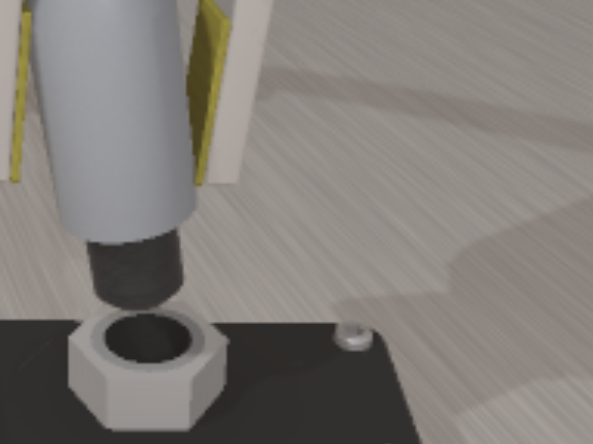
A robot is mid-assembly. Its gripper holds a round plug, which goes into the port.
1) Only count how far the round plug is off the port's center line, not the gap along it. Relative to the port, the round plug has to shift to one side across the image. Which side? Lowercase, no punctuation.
right

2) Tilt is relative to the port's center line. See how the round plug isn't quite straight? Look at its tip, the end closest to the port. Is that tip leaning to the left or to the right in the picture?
Right

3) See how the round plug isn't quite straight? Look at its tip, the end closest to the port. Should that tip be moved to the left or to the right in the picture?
Left

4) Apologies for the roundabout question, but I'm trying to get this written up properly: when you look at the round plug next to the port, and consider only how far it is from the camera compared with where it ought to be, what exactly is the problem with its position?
It's too close to the camera

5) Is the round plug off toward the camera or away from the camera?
toward the camera
